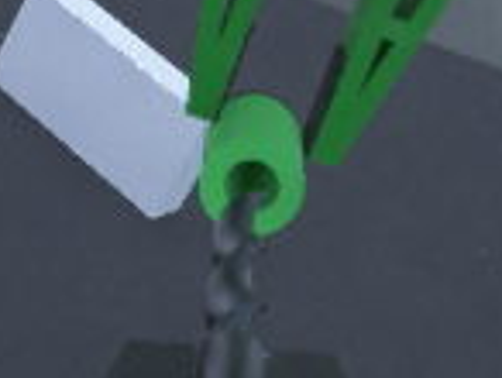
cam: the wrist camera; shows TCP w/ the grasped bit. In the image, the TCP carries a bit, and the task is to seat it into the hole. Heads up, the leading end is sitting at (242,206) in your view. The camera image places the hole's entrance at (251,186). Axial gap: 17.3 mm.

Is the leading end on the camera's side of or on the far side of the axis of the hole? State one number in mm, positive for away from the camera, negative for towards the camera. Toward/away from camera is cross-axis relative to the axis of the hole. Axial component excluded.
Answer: -3

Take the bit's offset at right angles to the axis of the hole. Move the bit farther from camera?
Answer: Yes

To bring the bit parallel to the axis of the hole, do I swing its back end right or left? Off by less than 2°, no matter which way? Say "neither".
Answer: neither

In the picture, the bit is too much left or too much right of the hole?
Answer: Too much left

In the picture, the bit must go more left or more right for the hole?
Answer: More right

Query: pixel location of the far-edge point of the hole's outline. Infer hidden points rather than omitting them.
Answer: (250,213)

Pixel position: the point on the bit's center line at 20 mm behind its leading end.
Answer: (238,264)

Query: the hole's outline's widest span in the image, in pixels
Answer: 56

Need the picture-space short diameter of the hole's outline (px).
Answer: 53

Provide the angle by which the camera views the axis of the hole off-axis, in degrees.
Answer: 19.8

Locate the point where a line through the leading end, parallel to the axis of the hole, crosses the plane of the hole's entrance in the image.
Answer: (244,164)
